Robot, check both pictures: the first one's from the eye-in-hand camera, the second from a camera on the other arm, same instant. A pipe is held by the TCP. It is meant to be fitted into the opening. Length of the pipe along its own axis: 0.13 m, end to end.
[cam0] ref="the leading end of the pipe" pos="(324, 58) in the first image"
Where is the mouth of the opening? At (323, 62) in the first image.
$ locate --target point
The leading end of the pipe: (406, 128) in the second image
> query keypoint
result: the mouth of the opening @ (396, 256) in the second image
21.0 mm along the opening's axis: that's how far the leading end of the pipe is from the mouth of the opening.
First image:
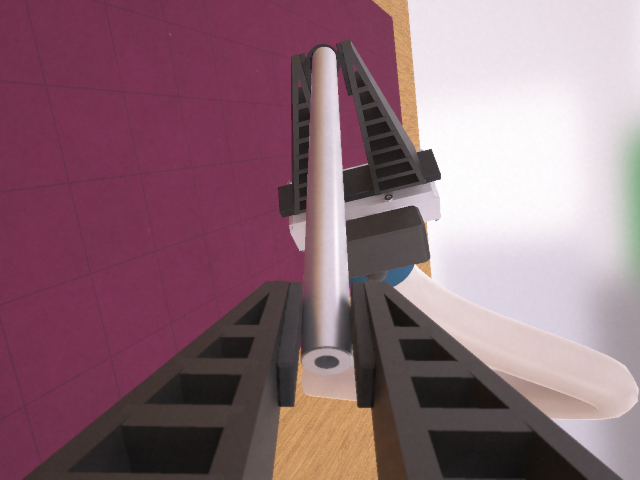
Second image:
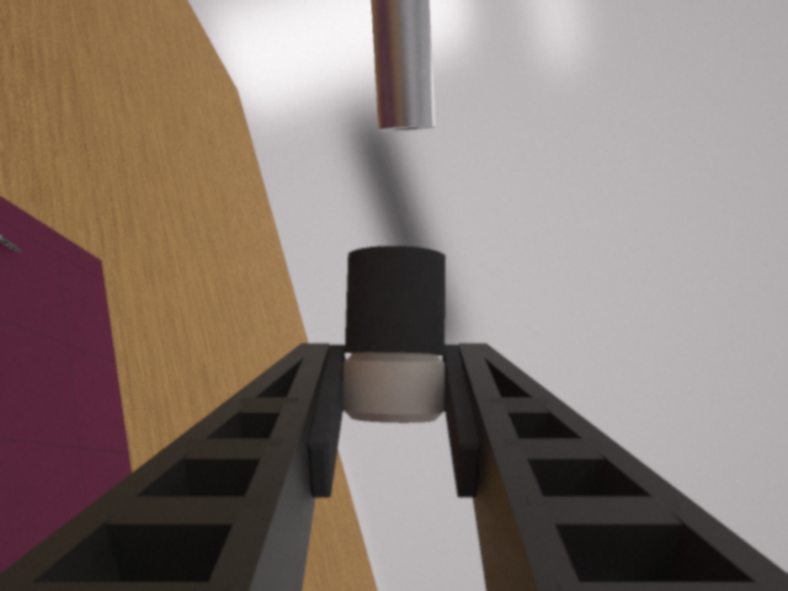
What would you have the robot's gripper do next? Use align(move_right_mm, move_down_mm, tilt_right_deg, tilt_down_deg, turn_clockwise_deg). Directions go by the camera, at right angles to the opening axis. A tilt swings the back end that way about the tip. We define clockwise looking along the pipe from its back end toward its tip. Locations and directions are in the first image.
align(-0.7, 1.9, -1, -21, 0)
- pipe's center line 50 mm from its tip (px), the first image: (324, 125)
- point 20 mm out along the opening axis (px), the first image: (322, 64)
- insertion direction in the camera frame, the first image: [0.02, -0.39, 0.92]
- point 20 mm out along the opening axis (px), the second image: (399, 130)
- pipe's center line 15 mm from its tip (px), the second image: (401, 26)
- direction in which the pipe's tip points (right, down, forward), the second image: [0.06, 0.97, 0.22]
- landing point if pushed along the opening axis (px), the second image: (404, 258)
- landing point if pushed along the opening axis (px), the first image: (324, 58)
